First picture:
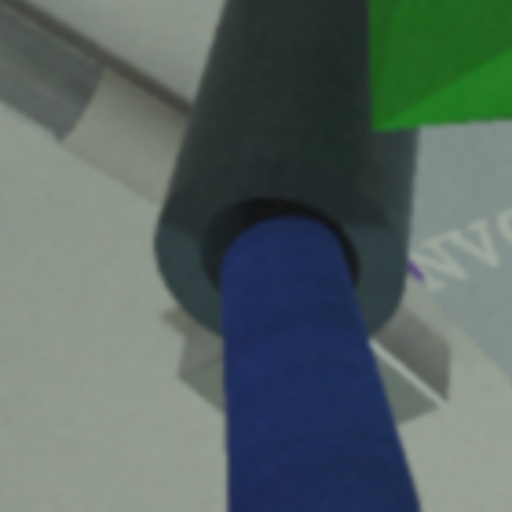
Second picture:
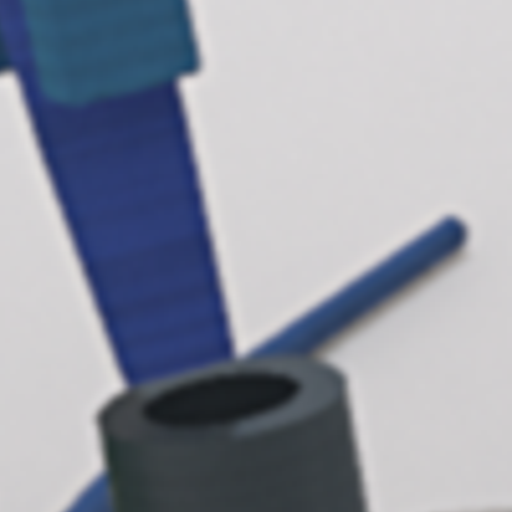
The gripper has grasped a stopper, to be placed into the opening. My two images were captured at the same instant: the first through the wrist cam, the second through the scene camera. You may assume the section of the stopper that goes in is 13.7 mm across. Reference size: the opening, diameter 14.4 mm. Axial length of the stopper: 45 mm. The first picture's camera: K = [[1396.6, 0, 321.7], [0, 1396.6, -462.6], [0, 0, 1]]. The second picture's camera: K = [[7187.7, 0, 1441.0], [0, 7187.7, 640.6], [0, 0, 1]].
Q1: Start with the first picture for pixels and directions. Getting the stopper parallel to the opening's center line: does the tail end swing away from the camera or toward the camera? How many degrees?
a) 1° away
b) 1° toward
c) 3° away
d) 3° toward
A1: c
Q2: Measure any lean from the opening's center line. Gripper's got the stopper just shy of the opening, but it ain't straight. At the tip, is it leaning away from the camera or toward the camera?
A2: Away
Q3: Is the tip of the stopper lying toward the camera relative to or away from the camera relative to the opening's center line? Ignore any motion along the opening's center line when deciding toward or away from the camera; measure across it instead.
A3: Toward
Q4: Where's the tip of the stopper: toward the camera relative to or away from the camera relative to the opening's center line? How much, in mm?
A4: Toward, 3.1 mm
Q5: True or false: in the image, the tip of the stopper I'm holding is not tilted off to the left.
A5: False
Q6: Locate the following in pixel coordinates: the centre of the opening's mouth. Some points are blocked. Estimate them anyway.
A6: (279, 261)
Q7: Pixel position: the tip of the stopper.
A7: (281, 266)
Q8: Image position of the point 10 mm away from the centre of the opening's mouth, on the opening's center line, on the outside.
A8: (259, 360)
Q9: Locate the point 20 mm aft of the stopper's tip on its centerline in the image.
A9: (319, 490)
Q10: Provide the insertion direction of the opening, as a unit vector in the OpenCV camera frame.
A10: [0.13, -0.33, 0.93]
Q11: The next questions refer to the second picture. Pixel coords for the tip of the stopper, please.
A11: (180, 371)
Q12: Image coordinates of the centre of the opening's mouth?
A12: (221, 399)
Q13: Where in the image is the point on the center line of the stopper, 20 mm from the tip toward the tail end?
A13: (119, 156)
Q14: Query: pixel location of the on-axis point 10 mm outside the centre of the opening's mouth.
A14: (202, 294)
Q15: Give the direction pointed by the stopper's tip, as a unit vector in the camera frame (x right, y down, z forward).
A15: [0.25, 0.96, 0.12]
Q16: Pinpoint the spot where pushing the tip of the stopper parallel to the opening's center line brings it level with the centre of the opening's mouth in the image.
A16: (187, 405)
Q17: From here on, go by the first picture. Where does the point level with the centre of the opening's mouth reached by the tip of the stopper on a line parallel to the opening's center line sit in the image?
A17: (287, 235)
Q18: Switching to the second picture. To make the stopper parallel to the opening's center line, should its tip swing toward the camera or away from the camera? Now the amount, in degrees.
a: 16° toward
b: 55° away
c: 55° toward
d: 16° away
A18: d
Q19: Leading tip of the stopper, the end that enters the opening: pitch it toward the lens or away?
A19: Away
